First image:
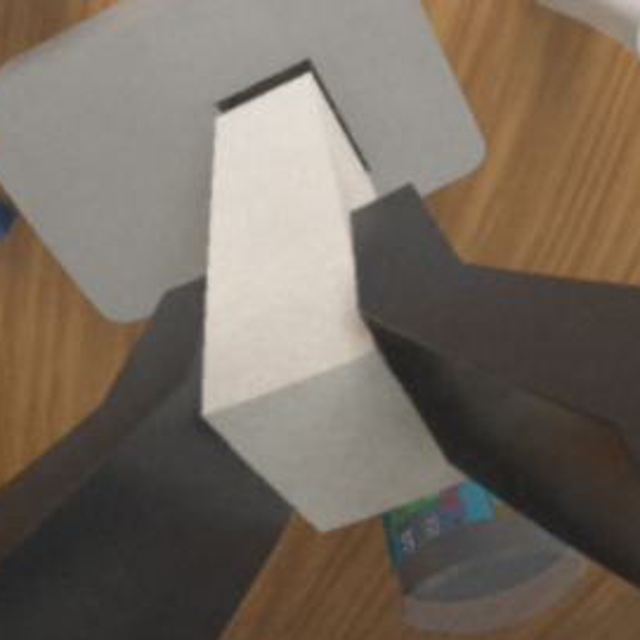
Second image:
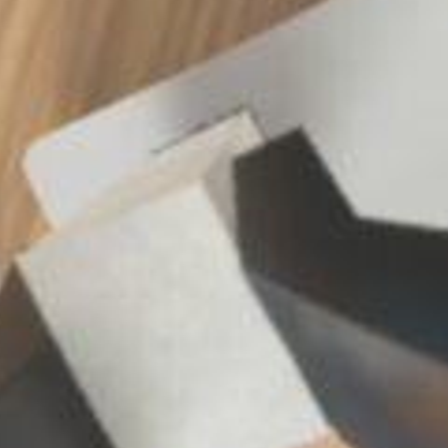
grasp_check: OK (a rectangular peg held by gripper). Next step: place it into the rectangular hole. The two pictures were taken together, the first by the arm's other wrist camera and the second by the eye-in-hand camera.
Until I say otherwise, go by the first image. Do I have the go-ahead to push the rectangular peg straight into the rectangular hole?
Yes. It's lined up and straight, so slide it straight in.
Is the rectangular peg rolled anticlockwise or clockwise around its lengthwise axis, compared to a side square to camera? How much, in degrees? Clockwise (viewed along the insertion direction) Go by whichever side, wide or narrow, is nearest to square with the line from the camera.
anticlockwise, 19°
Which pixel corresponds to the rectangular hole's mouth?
[295, 142]
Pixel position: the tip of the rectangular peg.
[297, 154]
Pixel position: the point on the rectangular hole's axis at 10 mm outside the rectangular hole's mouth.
[299, 168]
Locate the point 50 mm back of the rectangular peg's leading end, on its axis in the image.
[326, 343]
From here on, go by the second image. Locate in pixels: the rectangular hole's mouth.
[234, 198]
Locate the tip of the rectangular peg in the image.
[232, 203]
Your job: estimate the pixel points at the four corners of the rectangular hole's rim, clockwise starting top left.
[151, 151], [249, 105], [318, 242], [219, 286]
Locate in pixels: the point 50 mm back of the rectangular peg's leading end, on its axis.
[196, 293]
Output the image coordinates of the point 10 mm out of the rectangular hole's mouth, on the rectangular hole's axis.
[229, 210]
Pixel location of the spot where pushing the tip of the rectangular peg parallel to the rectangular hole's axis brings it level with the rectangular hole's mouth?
[234, 198]
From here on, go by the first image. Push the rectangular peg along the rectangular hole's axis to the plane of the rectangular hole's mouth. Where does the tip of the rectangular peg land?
[295, 141]
